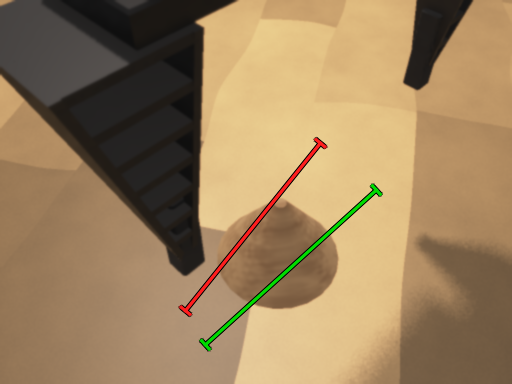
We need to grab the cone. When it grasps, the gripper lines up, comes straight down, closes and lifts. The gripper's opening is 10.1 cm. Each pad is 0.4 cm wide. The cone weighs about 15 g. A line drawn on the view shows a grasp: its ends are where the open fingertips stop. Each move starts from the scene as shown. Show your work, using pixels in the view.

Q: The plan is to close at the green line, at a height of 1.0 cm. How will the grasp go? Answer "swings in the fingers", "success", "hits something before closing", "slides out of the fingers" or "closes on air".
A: Open fingertips: (205, 344) and (376, 190)
Way in: clear.
The fingers overlap it by 1.2 cm from their tips.
They meet a corner or a slope.
That's too steep for friction to hold.
Answer: slides out of the fingers

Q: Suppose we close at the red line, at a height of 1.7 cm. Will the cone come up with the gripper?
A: Open fingertips: (185, 310) and (320, 143)
Way in: clear.
The fingers overlap it by 0.9 cm from their tips.
They meet a corner or a slope.
That's too steep for friction to hold.
Answer: No
